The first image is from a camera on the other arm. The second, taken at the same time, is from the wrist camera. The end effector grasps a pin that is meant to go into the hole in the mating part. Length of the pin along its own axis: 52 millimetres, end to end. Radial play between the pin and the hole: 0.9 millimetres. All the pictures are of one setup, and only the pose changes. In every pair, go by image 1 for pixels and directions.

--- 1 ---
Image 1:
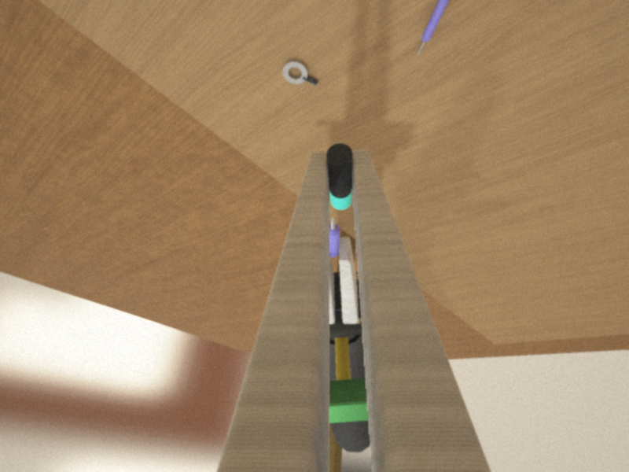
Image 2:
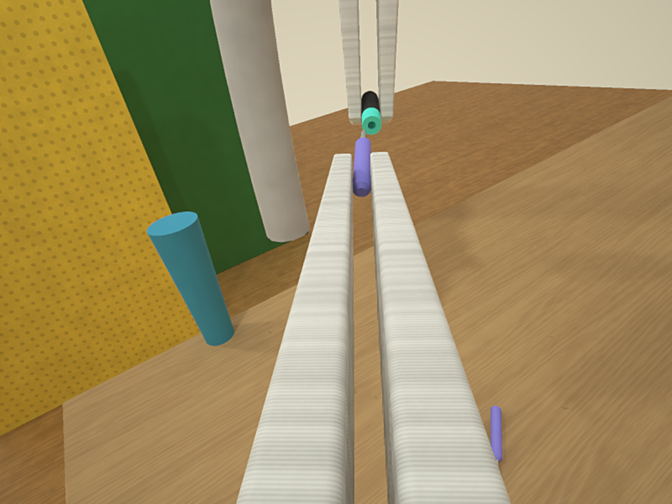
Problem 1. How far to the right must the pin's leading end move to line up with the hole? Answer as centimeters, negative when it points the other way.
0.41
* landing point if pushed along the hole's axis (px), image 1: (332, 206)
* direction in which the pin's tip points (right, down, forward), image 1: [-0.05, -0.36, -0.93]

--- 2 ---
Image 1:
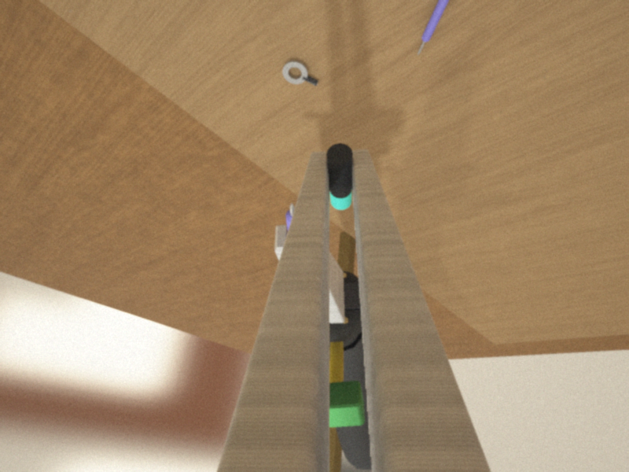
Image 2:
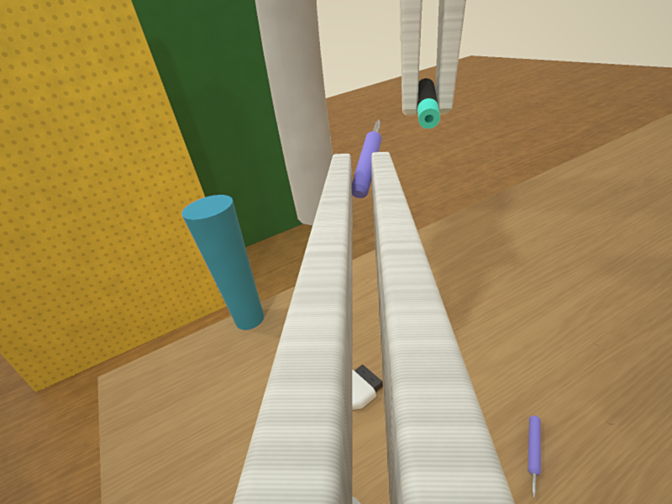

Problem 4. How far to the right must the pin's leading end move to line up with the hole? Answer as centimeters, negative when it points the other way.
2.18
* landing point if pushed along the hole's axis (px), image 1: (291, 202)
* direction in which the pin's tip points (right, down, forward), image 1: [0.03, -0.30, -0.95]

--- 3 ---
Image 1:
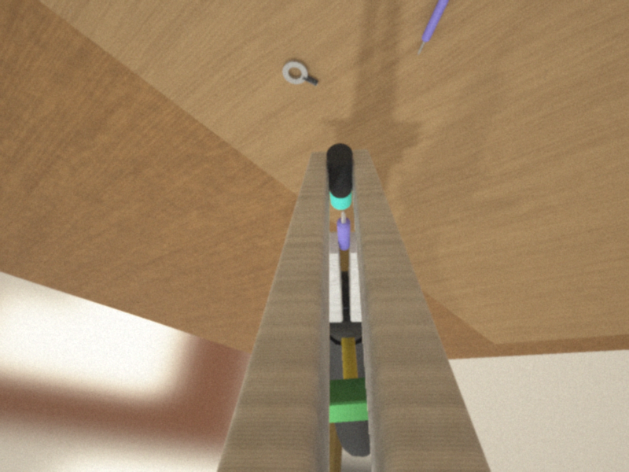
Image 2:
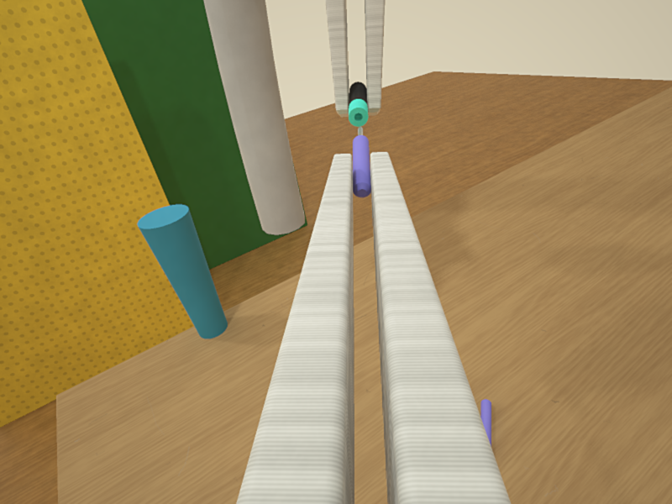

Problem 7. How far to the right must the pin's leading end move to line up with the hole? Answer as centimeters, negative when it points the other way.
-0.08
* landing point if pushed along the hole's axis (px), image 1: (343, 200)
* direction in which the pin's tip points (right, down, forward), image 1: [-0.08, -0.34, -0.94]

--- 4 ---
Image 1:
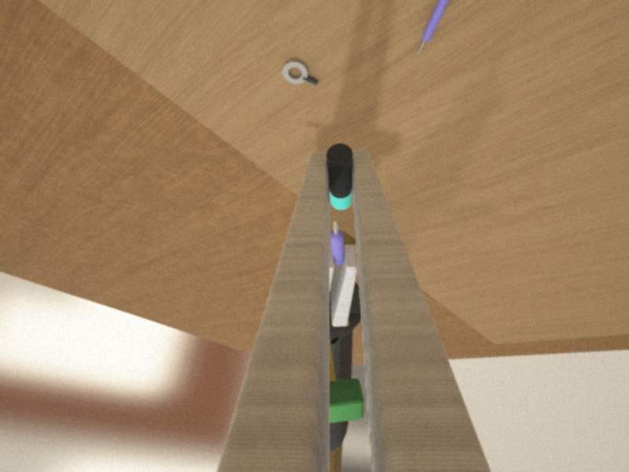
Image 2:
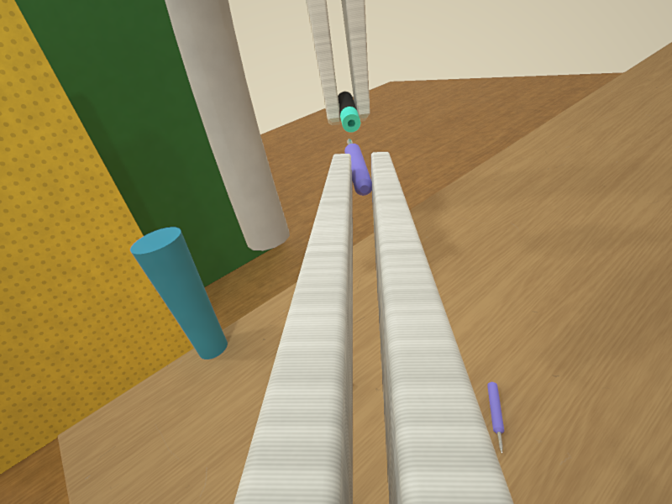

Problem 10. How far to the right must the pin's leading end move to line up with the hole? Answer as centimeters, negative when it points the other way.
0.33
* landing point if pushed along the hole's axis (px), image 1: (333, 202)
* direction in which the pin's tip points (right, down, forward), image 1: [-0.09, -0.44, -0.89]

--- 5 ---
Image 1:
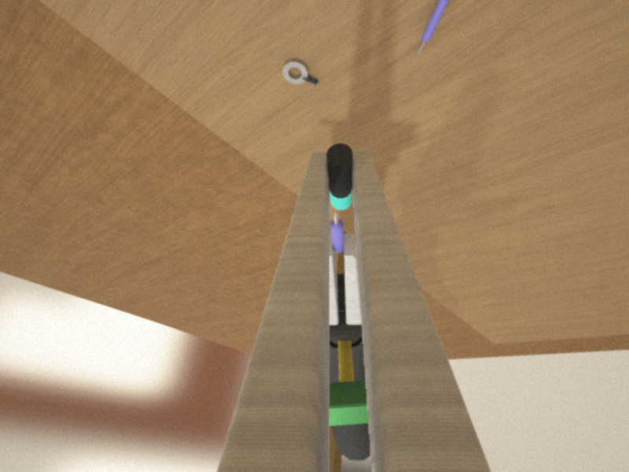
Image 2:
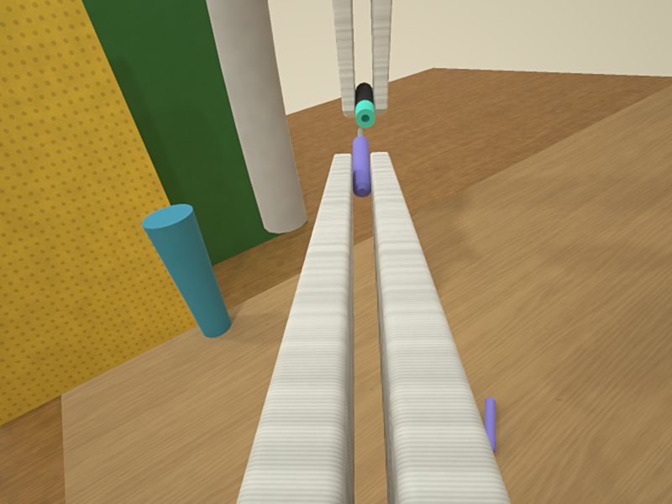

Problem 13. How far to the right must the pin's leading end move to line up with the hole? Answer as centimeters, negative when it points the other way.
0.27
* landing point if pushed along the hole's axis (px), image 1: (335, 201)
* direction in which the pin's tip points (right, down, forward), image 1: [-0.08, -0.36, -0.93]

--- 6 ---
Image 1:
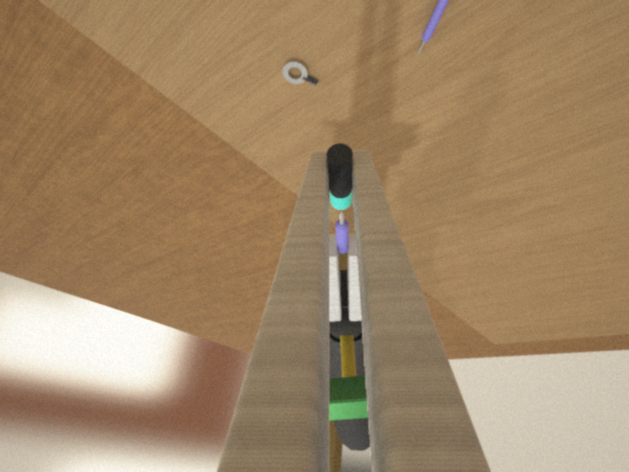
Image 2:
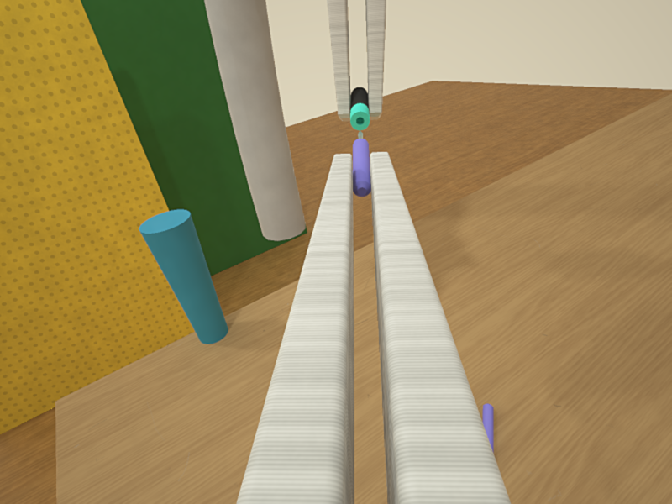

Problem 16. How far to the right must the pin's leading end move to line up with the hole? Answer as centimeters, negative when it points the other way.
0.00
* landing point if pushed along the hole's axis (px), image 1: (341, 200)
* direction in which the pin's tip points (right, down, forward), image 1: [-0.08, -0.37, -0.92]
